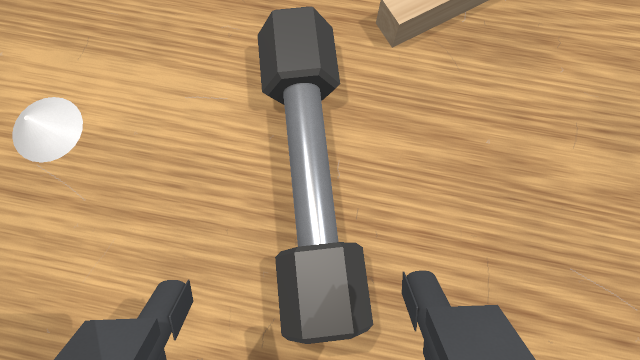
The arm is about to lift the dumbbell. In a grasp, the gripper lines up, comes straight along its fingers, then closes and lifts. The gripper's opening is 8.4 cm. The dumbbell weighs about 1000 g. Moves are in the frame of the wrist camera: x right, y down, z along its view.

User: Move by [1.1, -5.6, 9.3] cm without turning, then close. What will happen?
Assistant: It's held firmly, and lifts cleanly.

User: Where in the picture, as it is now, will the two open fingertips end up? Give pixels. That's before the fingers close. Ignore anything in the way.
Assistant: [257, 161] and [387, 157]

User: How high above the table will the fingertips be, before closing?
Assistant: 1.3 cm
